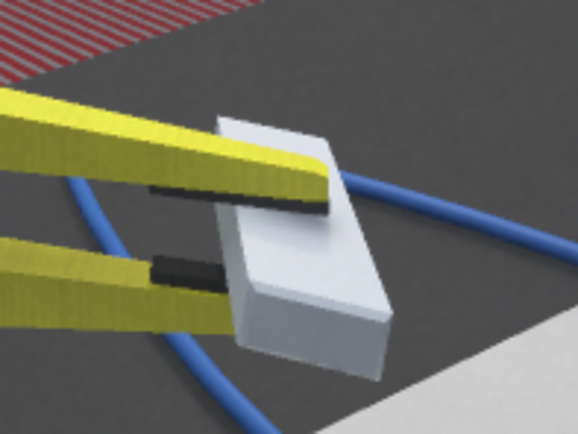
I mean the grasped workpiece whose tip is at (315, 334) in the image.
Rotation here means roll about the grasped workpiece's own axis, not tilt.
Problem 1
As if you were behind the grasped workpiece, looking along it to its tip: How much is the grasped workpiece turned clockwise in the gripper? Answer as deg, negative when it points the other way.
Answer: -9.2

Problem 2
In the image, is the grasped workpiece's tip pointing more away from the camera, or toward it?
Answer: Toward
